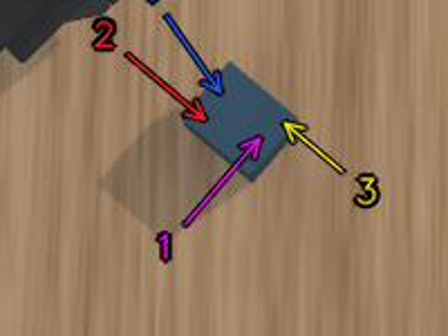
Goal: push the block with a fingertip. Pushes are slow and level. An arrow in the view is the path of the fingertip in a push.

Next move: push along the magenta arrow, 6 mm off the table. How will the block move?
It slides, and turns counterclockwise by about 45° (seen from above).
